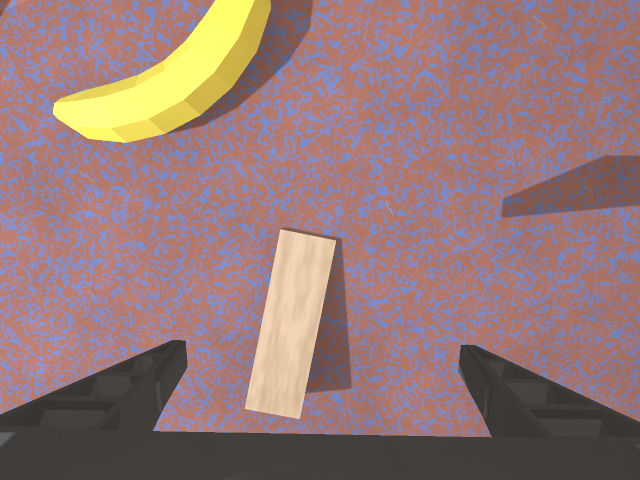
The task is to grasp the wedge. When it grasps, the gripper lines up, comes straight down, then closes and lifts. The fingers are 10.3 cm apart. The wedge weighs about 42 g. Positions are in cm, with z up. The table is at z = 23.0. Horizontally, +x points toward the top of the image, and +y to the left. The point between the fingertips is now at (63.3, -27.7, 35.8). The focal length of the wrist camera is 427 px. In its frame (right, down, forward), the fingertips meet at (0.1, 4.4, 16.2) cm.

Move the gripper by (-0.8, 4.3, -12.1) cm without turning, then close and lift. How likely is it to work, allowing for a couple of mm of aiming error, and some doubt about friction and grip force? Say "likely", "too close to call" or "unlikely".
too close to call

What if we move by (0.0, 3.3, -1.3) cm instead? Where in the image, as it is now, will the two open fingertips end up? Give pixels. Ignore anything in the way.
(117, 336) and (368, 340)

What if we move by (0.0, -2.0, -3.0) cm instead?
(252, 319) and (483, 323)

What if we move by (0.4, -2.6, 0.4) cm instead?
(253, 349) and (535, 354)

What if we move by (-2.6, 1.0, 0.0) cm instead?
(166, 413) and (427, 418)

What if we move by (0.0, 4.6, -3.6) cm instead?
(113, 313) and (335, 316)

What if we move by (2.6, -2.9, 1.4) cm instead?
(254, 304) and (565, 308)
